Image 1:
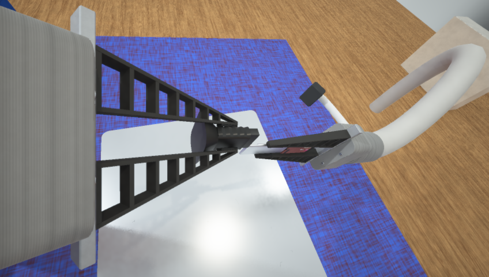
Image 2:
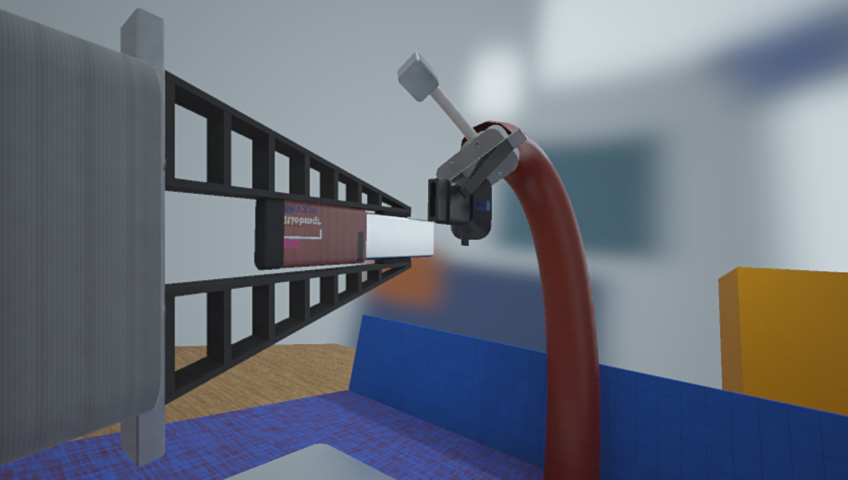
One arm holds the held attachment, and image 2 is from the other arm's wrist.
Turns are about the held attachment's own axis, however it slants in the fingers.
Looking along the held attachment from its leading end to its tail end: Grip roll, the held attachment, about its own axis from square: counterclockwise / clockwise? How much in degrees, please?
30.2° clockwise
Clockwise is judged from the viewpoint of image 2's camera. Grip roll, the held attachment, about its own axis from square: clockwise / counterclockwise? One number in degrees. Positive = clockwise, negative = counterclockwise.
30.2
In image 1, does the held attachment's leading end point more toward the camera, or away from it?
Away
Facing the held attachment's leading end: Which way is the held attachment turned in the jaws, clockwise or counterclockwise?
Clockwise
